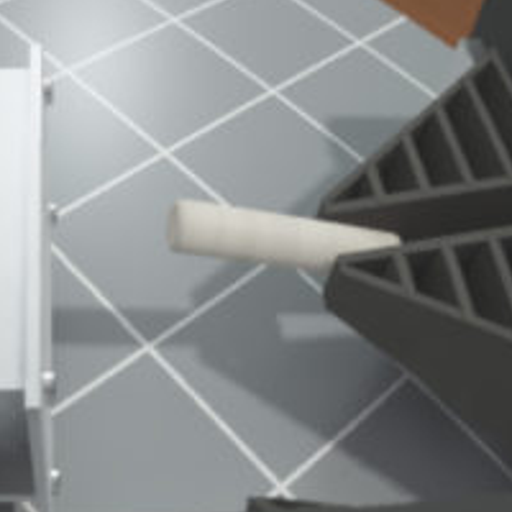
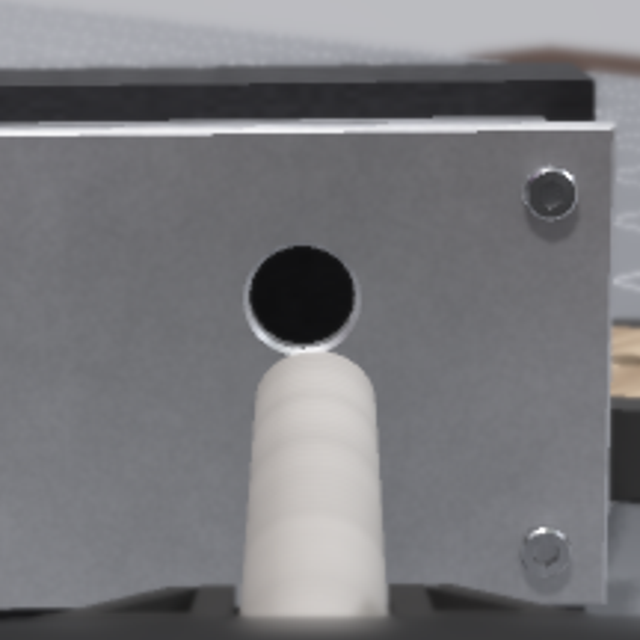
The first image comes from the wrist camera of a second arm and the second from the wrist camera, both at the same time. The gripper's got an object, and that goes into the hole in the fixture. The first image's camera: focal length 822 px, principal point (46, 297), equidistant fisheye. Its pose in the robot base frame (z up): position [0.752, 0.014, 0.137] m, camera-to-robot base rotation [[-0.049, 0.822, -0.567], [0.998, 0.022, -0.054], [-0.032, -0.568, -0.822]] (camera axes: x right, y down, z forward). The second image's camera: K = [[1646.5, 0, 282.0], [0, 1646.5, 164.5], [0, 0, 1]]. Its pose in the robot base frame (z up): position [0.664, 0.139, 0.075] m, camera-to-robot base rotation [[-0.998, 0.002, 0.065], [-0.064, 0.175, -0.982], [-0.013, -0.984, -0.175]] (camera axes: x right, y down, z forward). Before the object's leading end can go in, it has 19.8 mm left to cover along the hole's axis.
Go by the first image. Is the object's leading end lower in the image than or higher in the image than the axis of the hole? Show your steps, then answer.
Tip at (172, 225), hole at (46, 223)
Gap along the axis ≈ 19.8 mm
Pushed straight in, it lands at (46, 227)
Its miss has a component of 4.1 px toward the bottom of the picture
Scale that way ≈ 6.42 px/mm
Offset = 4.1 / 6.42 = 0.6 mm
So: Lower

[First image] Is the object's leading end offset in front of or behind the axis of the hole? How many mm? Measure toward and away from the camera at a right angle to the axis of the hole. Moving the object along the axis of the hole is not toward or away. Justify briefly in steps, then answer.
The first image: tip at (172, 225), hole at (46, 223)
The second image: tip at (315, 398), hole at (302, 299)
Let g be the gap along the axis, d the offset away from the first image's camera, and s the offset downward in the first image
s ≈ 0.6 mm
In the first image it looks 19.9 mm out along the axis: 1.0 g + 0.02 d = 19.9
In the second image it looks 7.1 mm out along the axis: 0.25 g + 0.73 d + 0.63 s = 7.1
Solving: g = 19.9 mm, d = 2.4 mm
So: Behind, 2.4 mm

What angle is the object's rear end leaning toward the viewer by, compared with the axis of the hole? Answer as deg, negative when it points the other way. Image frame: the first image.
-9

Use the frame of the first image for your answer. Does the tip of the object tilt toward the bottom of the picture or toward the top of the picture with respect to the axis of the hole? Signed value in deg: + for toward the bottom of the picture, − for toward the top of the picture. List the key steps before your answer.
Tip at (172, 225)
30 mm back along its center line: (338, 250)
If it were straight, that would be at (352, 223)
The difference has a component of 27.0 px toward the bottom of the picture
At about 6.02 px/mm, that's 27.0 / 6.02 = 4.5 mm
Its rear end leans asin(4.5 / 30) = 9° that way, so its tip points toward the top of the picture
So: -9

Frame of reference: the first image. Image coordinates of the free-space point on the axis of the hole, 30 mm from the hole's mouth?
(238, 220)

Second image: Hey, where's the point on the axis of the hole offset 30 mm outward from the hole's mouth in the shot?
(301, 416)

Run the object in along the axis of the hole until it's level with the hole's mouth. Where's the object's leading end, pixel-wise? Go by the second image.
(313, 323)

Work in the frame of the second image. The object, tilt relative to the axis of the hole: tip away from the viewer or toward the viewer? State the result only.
Toward

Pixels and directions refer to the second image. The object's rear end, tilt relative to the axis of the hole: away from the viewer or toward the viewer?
Away
